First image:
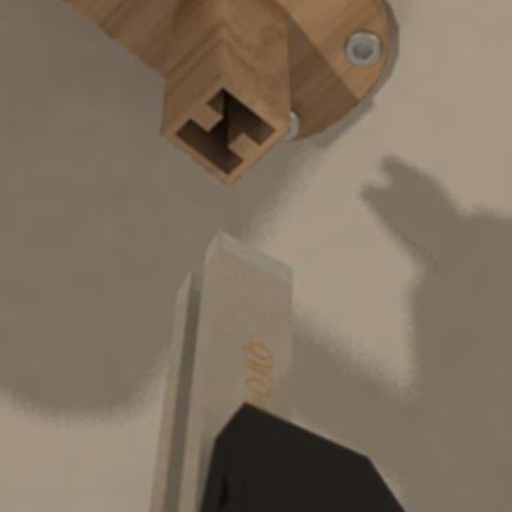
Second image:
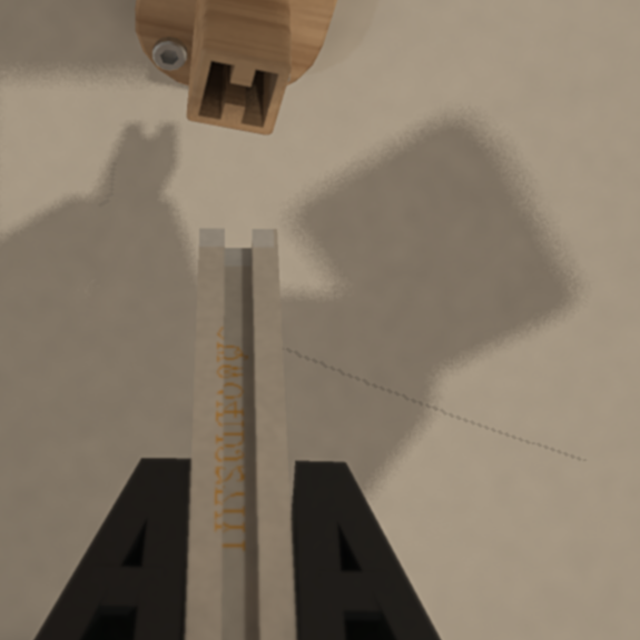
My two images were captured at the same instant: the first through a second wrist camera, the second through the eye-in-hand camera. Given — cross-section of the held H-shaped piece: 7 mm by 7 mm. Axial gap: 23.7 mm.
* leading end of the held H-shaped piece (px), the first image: [235, 276]
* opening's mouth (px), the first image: [225, 132]
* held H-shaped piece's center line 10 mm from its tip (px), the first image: [230, 349]
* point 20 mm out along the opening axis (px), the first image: [221, 249]
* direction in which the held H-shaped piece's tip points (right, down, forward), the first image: [0.00, -0.45, 0.89]
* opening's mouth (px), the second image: [237, 95]
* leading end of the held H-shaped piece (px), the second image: [238, 255]
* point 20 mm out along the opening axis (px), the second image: [233, 219]
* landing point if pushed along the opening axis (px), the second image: [242, 103]
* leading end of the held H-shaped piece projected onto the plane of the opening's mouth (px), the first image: [237, 133]

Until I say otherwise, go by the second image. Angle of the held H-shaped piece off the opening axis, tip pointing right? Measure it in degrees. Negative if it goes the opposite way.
-1

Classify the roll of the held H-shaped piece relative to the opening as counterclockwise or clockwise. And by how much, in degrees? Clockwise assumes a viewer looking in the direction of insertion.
12 deg counterclockwise

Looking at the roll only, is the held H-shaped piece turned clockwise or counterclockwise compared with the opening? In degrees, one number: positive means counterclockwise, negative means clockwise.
12

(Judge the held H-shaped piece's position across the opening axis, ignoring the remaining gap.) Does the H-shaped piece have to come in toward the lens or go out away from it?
in

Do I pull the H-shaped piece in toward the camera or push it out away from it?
Pull it in toward the camera, 1.1 mm.

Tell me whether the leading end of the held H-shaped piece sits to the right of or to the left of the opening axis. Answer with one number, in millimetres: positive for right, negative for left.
0.5

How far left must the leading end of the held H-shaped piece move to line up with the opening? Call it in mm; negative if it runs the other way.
0.5

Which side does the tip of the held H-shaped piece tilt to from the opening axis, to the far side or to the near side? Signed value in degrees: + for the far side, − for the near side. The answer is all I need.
3

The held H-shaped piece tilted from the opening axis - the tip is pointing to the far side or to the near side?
far side
